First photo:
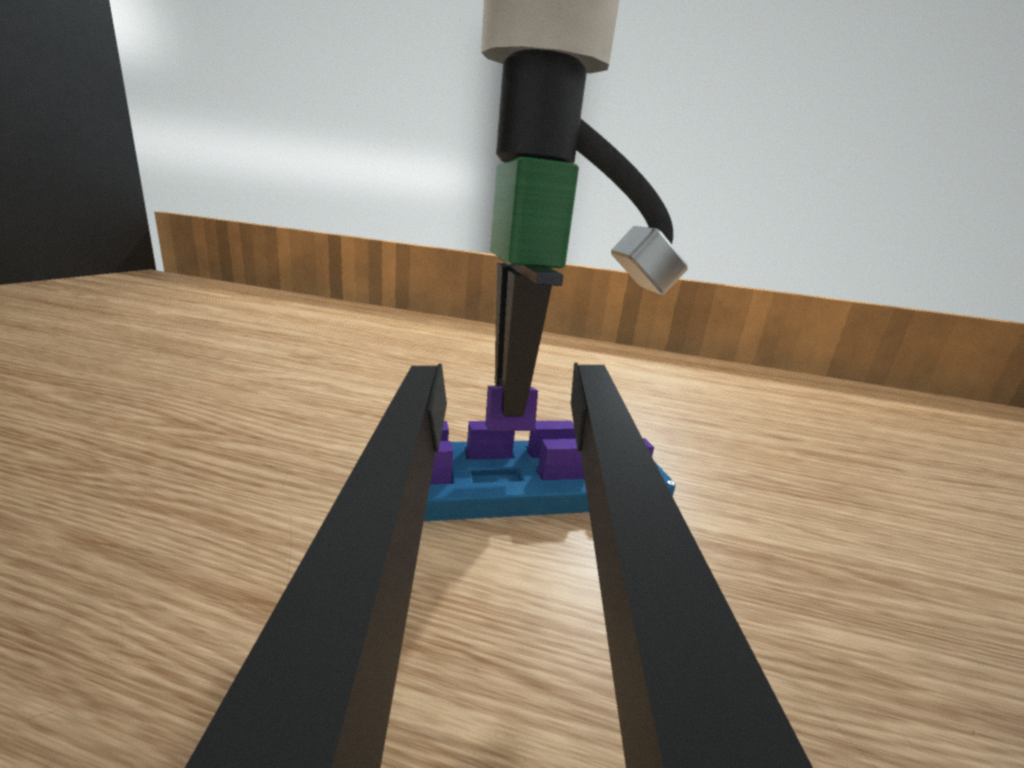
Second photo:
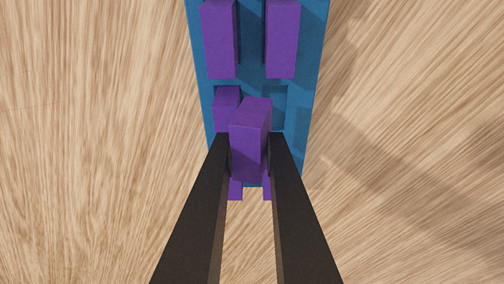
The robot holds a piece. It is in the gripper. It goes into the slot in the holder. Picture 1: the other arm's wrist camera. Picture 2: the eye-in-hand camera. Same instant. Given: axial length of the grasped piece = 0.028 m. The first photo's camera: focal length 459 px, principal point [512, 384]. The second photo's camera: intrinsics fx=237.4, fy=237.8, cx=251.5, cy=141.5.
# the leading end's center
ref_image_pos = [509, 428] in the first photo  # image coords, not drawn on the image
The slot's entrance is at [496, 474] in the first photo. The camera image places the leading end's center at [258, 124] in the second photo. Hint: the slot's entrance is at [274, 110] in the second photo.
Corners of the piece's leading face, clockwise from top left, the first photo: [485, 425], [529, 426], [535, 431], [488, 430]
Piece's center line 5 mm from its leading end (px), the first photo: [510, 421]
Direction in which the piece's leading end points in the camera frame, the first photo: [-0.07, 0.99, 0.14]
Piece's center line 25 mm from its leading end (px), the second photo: [247, 153]
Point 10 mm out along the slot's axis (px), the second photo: [275, 118]
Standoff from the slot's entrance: 29.2 mm
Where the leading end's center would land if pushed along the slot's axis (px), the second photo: [257, 98]
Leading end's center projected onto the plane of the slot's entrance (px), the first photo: [505, 465]
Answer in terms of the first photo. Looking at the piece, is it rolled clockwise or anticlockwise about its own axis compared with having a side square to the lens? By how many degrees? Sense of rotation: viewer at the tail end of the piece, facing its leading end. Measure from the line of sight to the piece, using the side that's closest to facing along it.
Anticlockwise, 14°
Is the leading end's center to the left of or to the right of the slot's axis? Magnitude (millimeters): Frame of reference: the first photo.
Right, 5.7 mm
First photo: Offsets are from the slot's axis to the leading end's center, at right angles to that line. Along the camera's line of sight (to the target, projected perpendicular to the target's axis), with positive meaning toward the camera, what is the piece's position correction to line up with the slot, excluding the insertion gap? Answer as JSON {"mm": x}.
{"mm": 12.5}
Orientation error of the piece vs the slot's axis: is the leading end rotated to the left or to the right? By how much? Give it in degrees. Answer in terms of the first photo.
Right, 2°
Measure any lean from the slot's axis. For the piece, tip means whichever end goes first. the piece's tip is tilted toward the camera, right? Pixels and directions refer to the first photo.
yes
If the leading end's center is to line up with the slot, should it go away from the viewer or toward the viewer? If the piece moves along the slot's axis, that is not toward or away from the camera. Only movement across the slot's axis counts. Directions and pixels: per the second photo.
Away
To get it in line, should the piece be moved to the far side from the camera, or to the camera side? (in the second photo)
To the far side from the camera, 9.6 mm.
